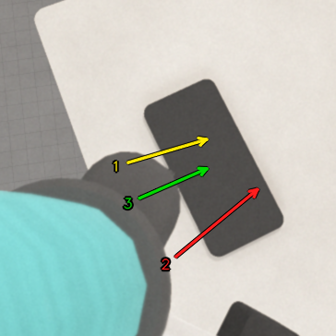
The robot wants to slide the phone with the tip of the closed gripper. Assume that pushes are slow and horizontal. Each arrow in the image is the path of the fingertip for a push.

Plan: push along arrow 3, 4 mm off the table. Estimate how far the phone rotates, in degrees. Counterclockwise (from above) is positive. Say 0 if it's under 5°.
0

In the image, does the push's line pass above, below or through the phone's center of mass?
Through it

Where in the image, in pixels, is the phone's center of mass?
[212, 165]

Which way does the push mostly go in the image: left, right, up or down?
right
